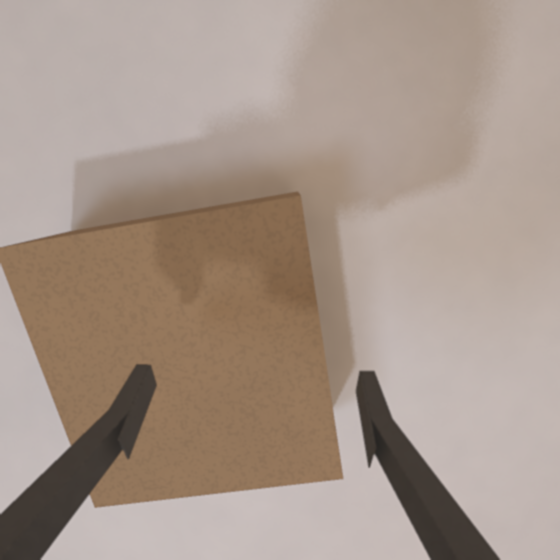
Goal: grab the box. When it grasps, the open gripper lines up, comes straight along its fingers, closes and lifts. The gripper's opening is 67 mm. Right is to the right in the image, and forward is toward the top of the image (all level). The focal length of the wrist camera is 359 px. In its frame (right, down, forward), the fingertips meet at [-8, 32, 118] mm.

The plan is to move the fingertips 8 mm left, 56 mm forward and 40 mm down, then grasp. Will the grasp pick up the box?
No

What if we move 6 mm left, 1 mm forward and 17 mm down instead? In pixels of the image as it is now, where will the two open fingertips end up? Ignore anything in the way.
[154, 348] and [332, 353]

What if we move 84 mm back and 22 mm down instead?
[189, 514] and [337, 520]

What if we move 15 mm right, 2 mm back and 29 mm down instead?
[216, 343] and [381, 347]

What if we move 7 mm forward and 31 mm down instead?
[181, 321] and [345, 325]
